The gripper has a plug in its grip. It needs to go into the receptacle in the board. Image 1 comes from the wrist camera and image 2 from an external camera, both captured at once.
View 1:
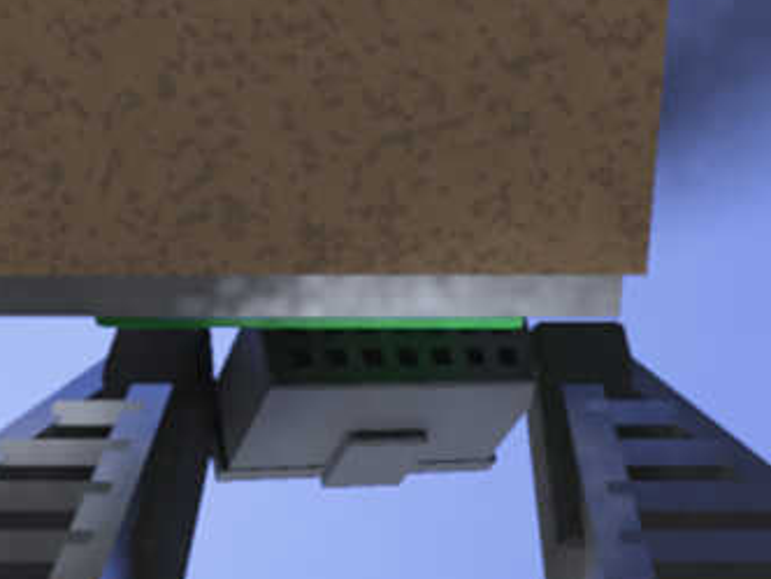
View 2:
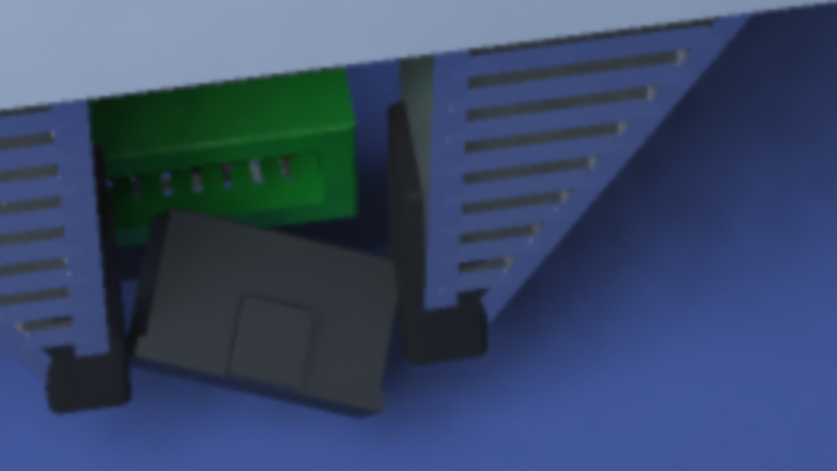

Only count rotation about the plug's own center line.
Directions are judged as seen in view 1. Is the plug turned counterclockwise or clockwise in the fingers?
Counterclockwise
